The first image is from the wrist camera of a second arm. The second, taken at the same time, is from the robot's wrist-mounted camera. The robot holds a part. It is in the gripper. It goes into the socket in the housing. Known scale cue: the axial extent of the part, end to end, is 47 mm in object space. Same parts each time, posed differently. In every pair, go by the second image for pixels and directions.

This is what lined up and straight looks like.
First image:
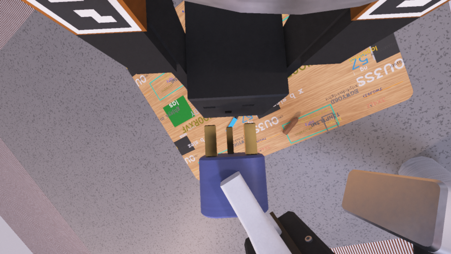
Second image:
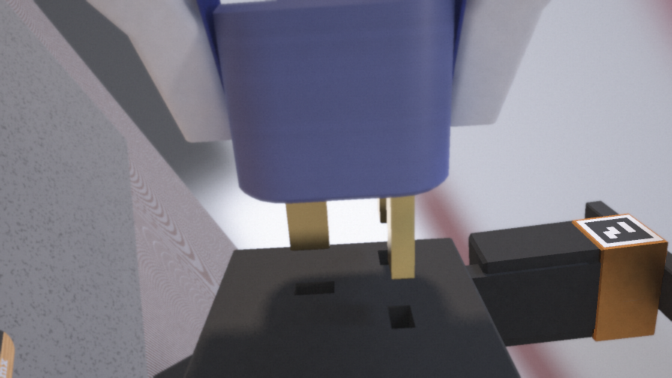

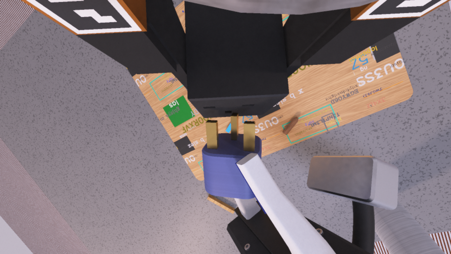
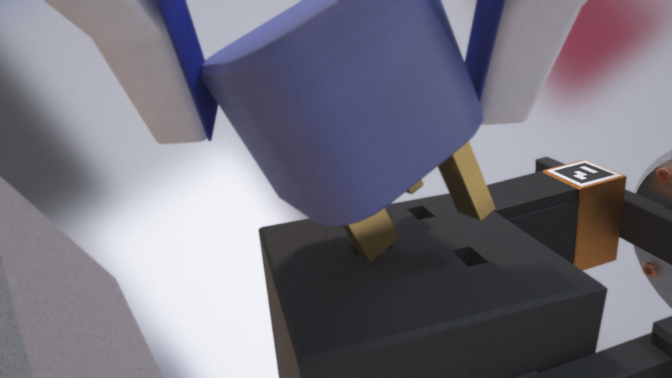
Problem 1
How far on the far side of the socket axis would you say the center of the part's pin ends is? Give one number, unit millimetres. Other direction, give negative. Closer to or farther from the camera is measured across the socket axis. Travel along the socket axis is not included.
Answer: -2.2
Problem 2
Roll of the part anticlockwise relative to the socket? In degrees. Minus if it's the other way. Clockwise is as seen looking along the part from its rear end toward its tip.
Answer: +12.3
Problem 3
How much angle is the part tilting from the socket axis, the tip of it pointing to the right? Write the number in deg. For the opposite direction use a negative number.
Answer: +22.5
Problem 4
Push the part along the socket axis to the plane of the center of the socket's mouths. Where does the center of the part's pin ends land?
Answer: (407, 245)

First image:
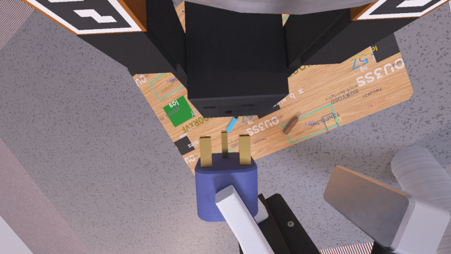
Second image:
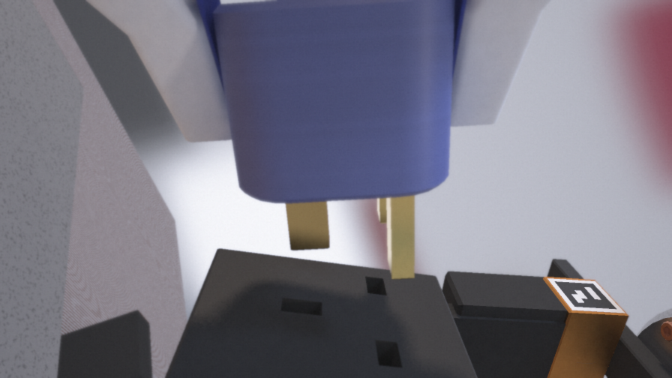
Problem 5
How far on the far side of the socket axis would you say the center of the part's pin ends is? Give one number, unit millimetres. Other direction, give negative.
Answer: +3.3
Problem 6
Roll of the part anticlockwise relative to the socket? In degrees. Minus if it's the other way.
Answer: -1.4
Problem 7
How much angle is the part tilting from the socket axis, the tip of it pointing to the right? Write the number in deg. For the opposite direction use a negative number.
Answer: +12.9
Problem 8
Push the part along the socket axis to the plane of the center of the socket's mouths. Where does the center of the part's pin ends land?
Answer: (335, 300)

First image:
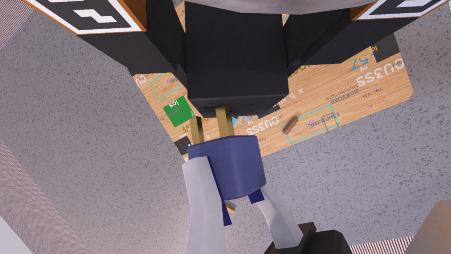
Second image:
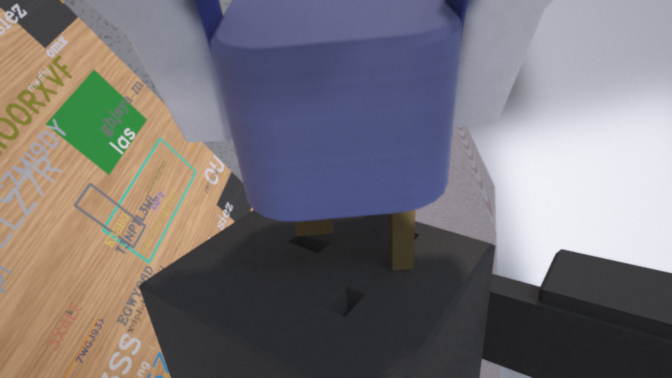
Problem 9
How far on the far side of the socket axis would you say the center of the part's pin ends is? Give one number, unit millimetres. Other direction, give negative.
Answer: +6.3
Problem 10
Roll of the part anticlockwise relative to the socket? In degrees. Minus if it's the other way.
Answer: +37.5
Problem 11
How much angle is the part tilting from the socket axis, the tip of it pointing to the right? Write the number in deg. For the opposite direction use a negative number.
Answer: +0.7
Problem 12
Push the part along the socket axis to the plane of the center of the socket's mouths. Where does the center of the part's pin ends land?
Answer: (349, 234)

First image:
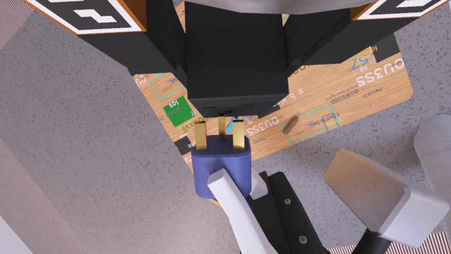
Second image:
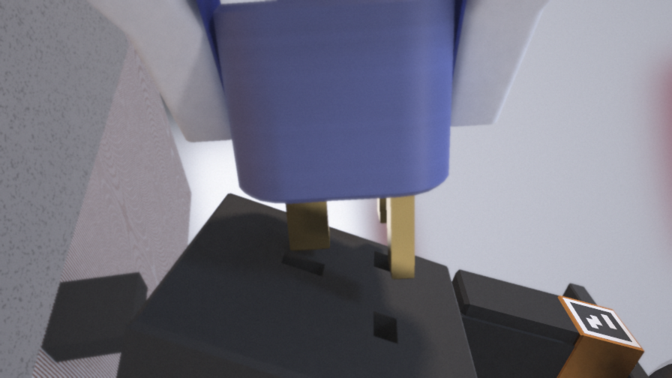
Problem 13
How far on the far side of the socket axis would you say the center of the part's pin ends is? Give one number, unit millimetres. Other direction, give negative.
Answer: +5.2
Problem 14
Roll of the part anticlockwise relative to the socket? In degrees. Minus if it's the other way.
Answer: +5.0
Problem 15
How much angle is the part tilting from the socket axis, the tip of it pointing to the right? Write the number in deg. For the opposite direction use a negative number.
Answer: +21.9
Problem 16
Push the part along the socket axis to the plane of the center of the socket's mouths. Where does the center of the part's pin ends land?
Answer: (340, 261)

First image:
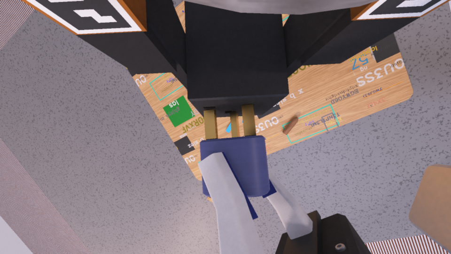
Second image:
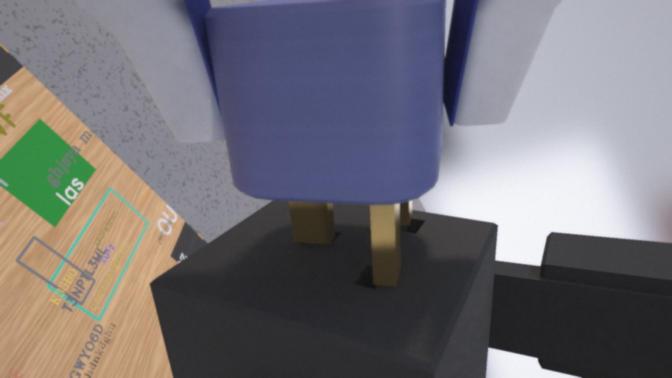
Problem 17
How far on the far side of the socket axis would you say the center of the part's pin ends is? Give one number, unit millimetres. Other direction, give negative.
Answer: -2.0
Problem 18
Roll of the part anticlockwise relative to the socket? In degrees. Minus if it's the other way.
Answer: +13.6
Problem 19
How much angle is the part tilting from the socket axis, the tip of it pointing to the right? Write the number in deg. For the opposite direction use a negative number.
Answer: +0.4
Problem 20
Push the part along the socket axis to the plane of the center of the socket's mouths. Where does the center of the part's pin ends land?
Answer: (349, 244)
